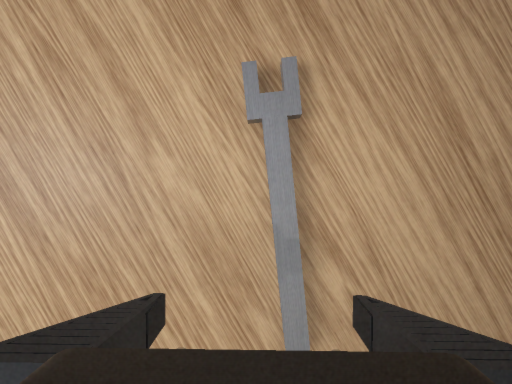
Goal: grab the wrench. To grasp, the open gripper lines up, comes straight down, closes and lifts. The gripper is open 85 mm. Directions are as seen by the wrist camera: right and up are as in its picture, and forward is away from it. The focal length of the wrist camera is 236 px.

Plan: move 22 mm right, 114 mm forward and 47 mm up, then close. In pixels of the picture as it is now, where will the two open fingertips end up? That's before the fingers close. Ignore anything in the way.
[235, 198] and [326, 198]

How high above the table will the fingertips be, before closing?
5 mm

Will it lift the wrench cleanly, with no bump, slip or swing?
Yes
